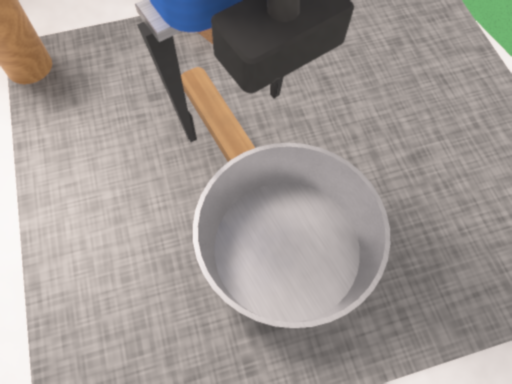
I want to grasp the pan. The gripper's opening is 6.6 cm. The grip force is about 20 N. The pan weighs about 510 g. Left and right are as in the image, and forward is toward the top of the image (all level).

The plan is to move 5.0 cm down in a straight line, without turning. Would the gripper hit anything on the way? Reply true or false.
false
